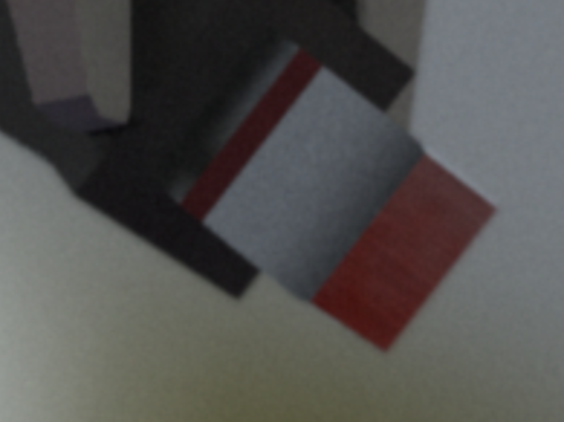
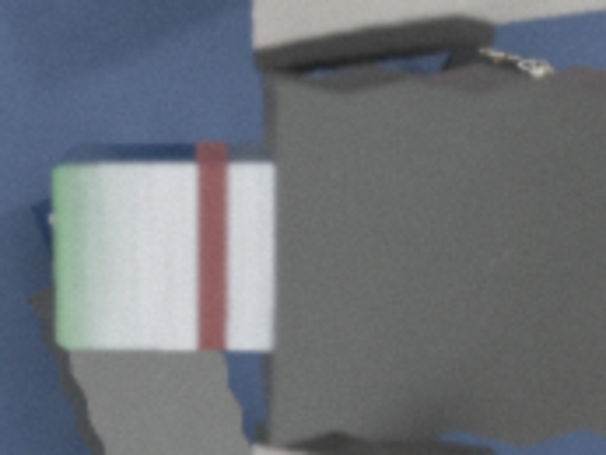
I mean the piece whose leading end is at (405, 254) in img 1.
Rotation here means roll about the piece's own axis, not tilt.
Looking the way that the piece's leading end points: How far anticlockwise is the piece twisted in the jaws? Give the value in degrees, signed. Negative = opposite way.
11.1
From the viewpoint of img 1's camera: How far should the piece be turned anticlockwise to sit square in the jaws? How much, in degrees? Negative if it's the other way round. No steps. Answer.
11.1
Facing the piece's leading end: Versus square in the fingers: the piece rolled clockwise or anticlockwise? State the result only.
Clockwise
